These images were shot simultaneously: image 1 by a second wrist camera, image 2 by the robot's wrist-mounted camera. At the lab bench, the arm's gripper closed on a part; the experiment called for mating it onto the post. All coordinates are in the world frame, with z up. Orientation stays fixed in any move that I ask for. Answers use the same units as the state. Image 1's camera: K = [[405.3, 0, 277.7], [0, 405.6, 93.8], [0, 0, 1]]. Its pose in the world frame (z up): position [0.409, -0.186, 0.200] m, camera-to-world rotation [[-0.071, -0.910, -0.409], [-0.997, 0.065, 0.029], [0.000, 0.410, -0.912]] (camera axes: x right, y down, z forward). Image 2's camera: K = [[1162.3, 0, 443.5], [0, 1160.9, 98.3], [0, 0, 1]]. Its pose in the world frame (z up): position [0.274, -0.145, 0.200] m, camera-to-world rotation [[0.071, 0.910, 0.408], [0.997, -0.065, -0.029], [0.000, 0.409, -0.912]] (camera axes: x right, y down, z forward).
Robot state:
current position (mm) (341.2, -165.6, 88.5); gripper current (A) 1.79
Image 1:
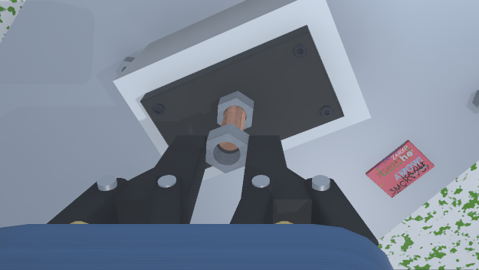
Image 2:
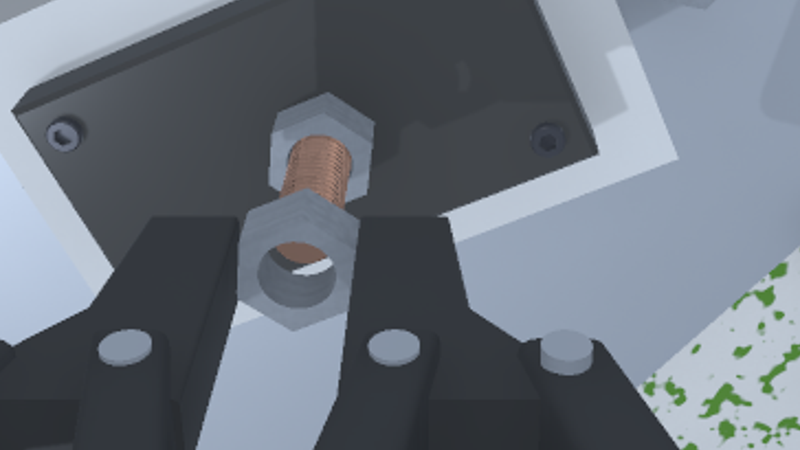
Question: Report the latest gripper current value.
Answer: 1.79 A
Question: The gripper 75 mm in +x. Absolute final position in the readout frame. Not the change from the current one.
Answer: (416.2, -165.6, 88.5)
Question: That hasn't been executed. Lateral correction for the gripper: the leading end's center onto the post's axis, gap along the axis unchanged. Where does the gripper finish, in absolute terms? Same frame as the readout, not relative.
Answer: (341.0, -165.6, 88.5)
